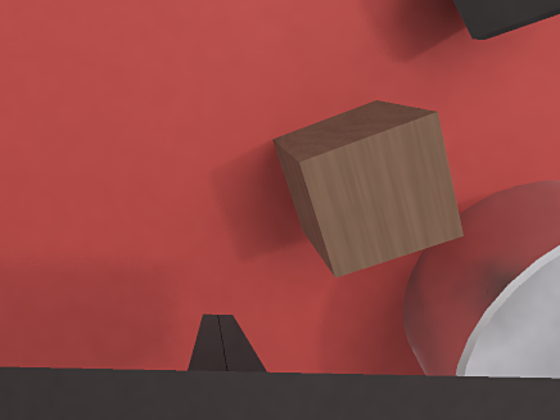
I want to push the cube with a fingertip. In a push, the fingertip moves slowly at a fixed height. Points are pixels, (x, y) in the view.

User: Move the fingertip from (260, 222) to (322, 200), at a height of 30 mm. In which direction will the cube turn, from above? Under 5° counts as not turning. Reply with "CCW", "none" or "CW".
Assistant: none

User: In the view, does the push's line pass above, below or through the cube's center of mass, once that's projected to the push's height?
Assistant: Through it

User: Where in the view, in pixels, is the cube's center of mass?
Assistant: (357, 182)
